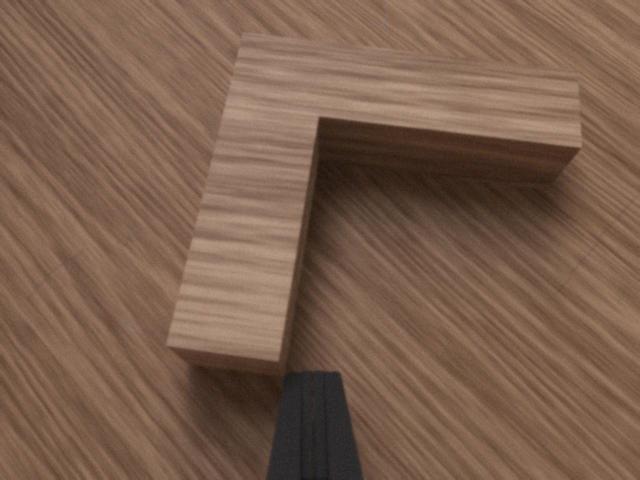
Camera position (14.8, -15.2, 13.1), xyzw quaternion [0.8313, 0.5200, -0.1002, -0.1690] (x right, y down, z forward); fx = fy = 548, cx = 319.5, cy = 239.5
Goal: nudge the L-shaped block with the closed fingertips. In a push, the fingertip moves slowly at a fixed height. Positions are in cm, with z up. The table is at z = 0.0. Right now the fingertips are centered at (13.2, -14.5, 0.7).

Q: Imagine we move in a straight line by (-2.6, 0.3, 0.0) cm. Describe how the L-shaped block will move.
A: It slides, and turns clockwise by about 10° (seen from above).
